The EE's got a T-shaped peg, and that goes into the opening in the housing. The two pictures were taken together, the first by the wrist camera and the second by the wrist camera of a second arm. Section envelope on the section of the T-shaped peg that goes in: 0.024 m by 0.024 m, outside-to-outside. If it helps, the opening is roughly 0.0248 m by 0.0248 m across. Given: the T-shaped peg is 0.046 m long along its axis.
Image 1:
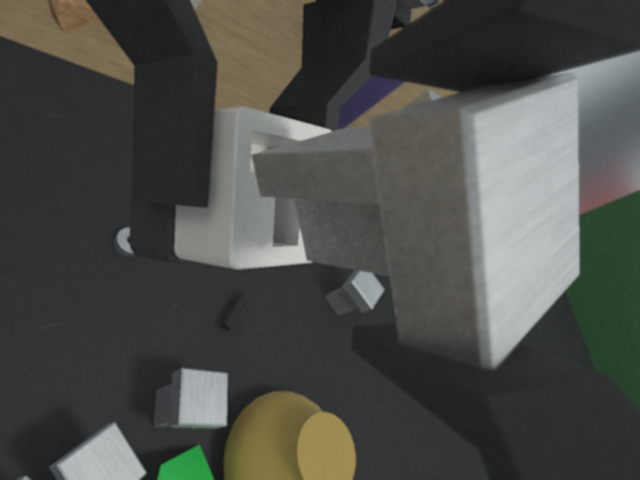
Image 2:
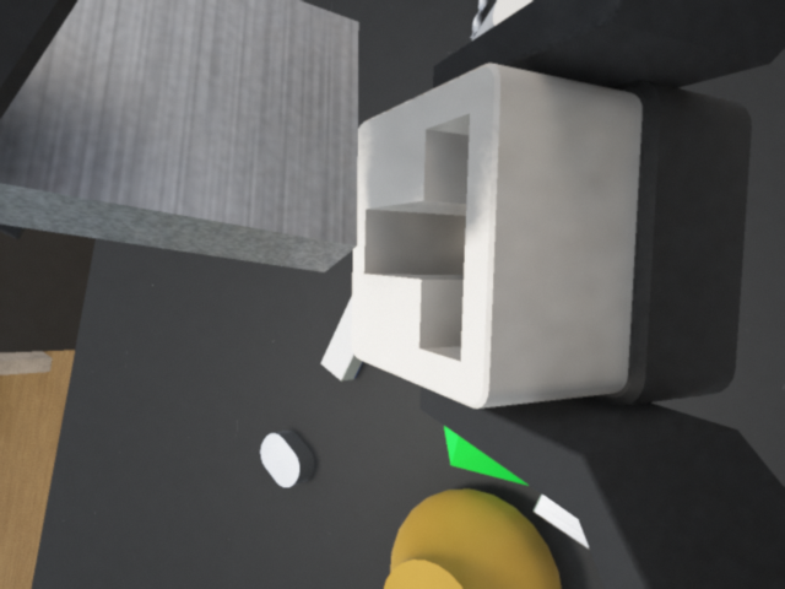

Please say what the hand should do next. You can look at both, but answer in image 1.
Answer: Tilt the T-shaped peg's tail end 7° farther from the camera, pivoting on its tip. Roll it 19° clockwise, as seen from its tail end. Shift the T-shaped peg 1.2 mm up in the image and 6.2 mm farther from the camera. Then guide it straight in.

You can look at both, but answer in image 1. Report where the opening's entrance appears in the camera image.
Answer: [288, 193]

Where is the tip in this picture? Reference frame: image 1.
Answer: [309, 199]

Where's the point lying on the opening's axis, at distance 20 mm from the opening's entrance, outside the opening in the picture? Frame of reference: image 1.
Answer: [361, 196]

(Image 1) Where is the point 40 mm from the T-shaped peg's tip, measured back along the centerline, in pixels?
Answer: [497, 210]

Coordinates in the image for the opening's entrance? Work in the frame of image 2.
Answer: [407, 240]

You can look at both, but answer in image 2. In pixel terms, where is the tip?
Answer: [313, 181]

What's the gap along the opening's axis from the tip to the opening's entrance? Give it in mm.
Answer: 11.4 mm

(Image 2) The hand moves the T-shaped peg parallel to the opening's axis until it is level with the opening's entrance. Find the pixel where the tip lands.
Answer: [403, 188]

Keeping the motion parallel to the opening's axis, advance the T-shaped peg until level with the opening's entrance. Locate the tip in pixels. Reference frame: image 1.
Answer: [269, 197]
